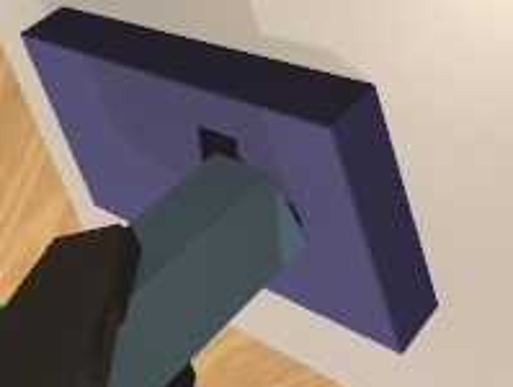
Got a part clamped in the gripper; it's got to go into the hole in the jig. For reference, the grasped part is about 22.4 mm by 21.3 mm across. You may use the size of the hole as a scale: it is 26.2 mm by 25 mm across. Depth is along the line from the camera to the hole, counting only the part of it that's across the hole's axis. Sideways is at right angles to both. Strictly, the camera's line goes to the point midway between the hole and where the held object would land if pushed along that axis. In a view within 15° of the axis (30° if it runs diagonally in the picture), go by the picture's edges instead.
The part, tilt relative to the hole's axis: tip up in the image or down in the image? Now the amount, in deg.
down, 2°
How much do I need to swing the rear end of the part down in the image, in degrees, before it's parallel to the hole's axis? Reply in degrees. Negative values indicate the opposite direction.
2
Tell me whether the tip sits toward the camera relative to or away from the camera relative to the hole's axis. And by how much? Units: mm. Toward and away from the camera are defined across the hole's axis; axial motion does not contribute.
toward, 5.0 mm
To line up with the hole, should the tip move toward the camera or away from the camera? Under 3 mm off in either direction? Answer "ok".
away
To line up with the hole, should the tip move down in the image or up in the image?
up
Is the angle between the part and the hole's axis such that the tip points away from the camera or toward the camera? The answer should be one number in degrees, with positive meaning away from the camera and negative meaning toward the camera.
2
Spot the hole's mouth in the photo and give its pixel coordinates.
(245, 185)
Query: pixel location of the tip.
(258, 204)
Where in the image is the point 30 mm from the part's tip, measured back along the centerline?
(125, 326)
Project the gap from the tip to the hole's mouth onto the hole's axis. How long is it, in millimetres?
2.9 mm
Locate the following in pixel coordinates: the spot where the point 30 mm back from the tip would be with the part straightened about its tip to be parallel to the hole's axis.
(128, 333)
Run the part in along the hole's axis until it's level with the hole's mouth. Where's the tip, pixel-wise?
(269, 194)
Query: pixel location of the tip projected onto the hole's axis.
(234, 195)
